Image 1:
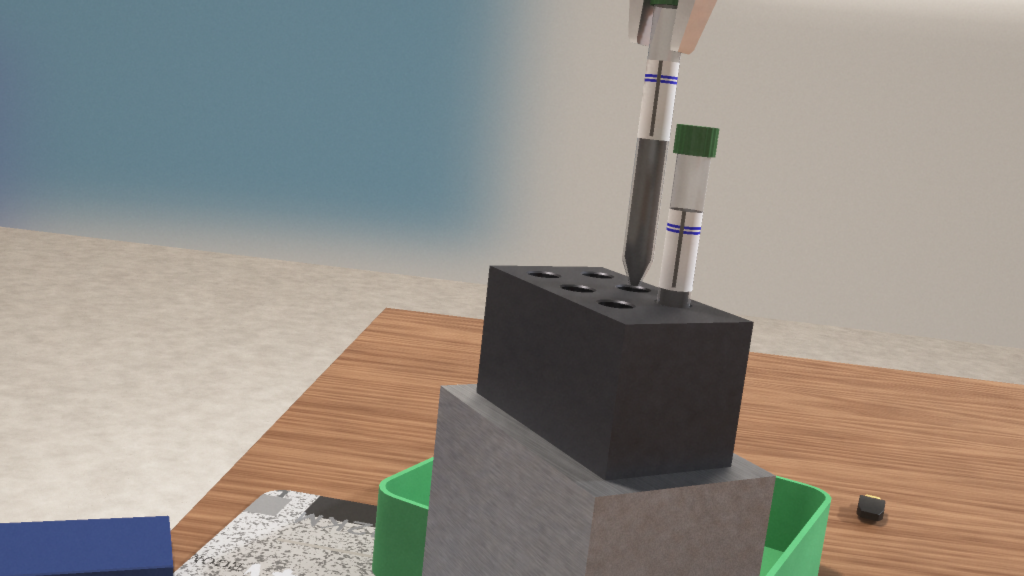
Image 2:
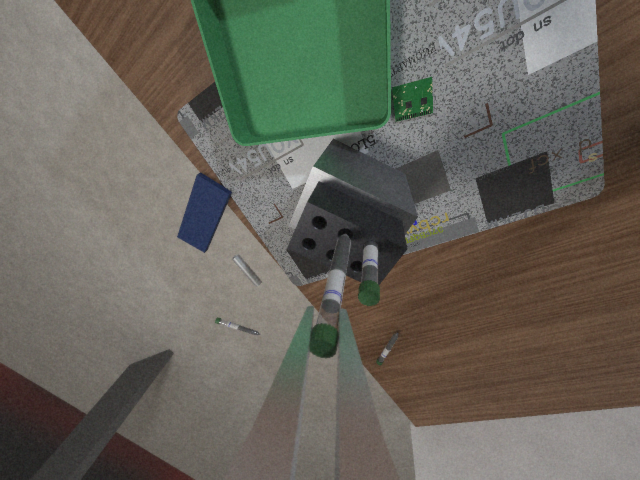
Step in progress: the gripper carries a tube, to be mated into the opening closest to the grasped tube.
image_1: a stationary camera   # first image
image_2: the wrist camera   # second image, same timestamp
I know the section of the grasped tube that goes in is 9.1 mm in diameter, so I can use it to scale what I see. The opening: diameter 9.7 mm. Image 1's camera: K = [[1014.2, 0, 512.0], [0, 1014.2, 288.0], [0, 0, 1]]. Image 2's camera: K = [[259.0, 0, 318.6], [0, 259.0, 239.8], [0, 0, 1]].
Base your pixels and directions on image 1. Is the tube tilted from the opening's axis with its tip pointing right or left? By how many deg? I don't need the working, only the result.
0°

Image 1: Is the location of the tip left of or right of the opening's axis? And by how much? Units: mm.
right, 0.2 mm
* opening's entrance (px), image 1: (633, 288)
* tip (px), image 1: (633, 288)
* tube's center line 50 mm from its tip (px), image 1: (656, 116)
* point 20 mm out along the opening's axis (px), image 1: (642, 221)
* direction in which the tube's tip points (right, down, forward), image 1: [-0.10, 0.98, 0.19]
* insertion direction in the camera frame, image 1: [-0.11, 0.98, 0.19]
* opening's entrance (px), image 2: (345, 235)
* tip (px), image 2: (345, 235)
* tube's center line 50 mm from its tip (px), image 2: (335, 284)
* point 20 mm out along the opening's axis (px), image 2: (341, 251)
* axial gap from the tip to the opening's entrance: 0.2 mm
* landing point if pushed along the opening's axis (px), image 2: (345, 235)
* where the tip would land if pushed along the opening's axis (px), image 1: (633, 288)
